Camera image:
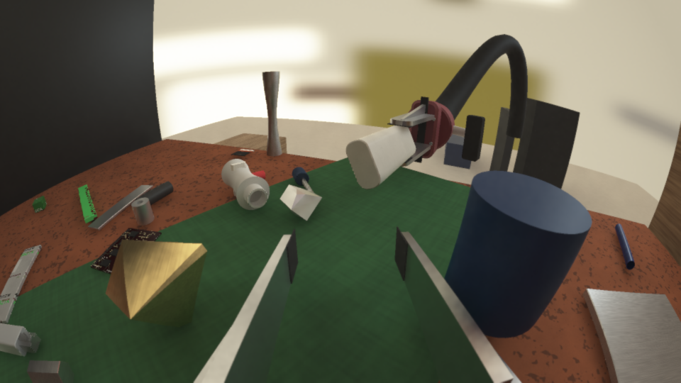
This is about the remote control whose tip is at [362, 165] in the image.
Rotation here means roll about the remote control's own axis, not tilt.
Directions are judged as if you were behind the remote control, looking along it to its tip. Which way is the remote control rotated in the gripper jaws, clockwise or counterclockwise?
Clockwise

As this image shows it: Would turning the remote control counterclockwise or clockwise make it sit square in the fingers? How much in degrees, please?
Clockwise, 27°

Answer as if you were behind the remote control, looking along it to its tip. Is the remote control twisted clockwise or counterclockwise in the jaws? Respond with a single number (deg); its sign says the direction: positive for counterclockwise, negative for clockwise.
-27
